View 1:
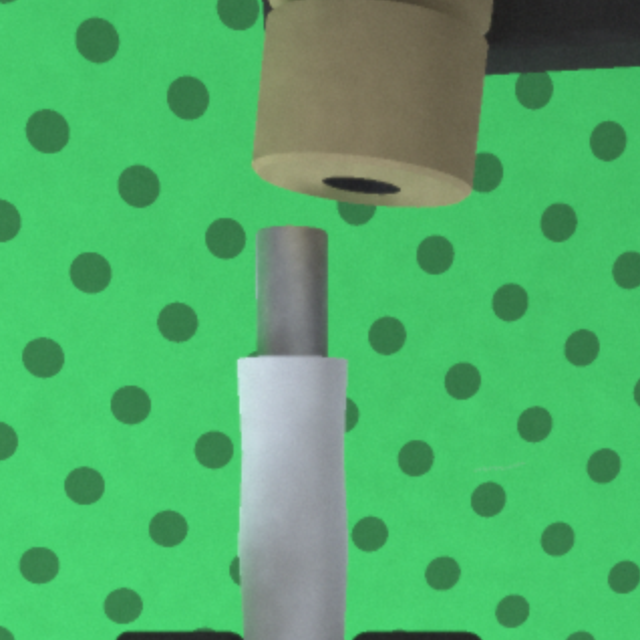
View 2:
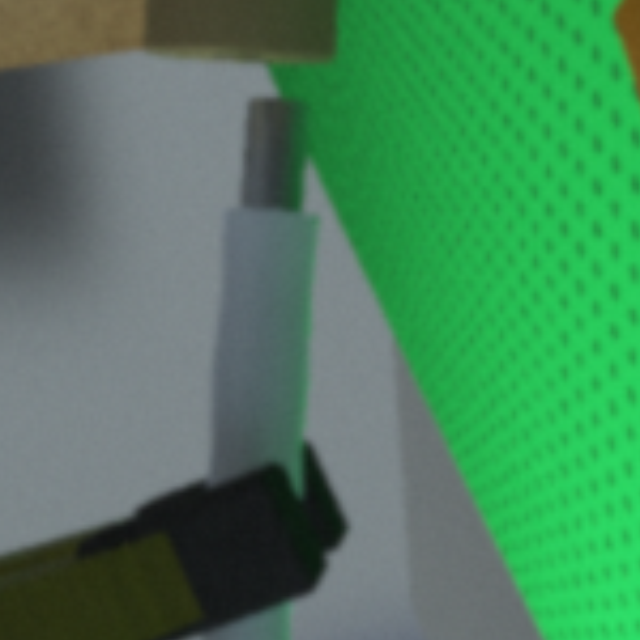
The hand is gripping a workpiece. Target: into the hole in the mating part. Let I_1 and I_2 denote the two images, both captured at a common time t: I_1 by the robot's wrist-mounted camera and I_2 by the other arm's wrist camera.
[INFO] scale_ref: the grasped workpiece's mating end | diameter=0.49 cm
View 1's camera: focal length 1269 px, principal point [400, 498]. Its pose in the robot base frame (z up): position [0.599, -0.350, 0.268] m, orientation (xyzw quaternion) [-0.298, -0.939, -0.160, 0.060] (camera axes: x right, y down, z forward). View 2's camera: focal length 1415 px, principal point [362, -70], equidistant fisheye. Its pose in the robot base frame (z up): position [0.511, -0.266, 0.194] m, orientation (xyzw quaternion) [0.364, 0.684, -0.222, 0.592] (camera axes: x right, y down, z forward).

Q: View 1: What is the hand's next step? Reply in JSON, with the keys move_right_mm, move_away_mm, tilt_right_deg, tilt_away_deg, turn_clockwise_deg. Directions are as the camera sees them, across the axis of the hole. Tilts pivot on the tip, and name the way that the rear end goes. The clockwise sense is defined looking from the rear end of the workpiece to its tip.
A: {"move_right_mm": 4.3, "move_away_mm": -3.0, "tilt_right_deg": -6, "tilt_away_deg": 1, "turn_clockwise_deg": 0}
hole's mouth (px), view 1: [361, 185]
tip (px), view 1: [291, 231]
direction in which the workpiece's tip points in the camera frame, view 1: [0.00, -1.00, -0.04]
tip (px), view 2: [279, 102]
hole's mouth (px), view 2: [239, 58]
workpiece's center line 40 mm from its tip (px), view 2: [246, 604]
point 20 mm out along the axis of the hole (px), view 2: [228, 320]
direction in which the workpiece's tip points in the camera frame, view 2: [0.06, -0.97, 0.25]
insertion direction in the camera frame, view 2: [0.04, -0.99, 0.14]
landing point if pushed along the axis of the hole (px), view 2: [280, 63]
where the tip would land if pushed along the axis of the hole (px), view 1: [296, 186]
